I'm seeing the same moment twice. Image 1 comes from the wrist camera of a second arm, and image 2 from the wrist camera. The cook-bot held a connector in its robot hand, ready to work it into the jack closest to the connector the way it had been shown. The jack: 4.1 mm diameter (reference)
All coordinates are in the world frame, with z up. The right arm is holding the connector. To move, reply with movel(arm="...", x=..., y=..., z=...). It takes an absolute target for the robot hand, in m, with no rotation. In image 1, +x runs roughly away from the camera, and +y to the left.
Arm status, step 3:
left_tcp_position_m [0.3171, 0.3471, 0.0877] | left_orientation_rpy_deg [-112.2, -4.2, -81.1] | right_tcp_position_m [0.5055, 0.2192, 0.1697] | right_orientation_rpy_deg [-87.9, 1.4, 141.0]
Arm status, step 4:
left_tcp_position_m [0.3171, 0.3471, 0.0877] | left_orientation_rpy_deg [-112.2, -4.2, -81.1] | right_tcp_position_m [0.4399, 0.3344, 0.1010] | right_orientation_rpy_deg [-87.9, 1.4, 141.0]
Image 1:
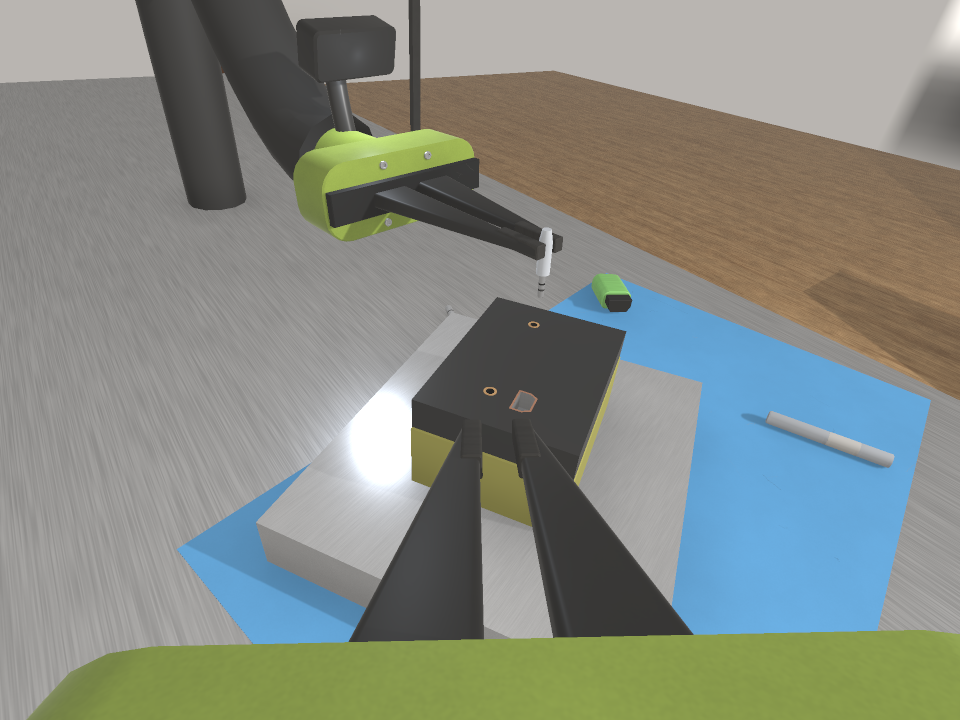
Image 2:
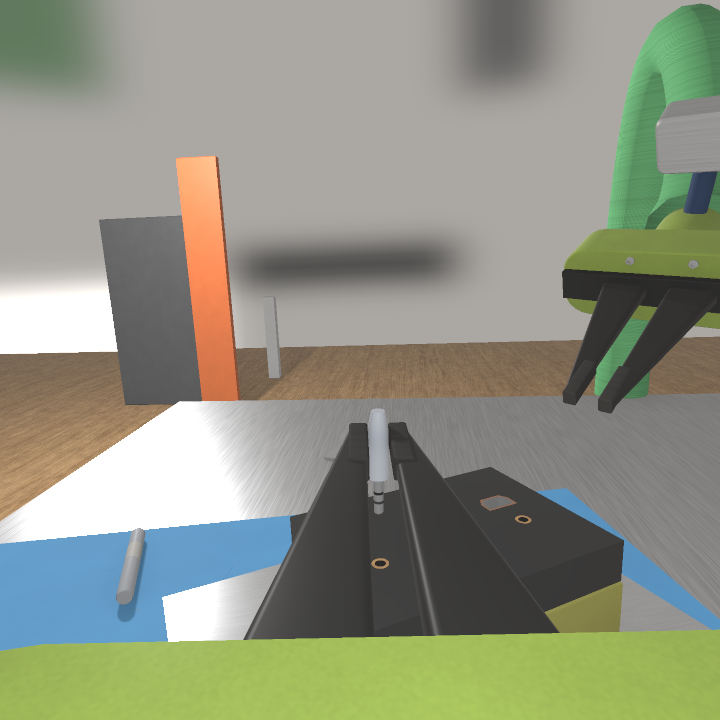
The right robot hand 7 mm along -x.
movel(arm="right", x=0.4329, y=0.3344, z=0.1010)

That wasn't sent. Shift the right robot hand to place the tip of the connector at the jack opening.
movel(arm="right", x=0.4411, y=0.3357, z=0.0818)
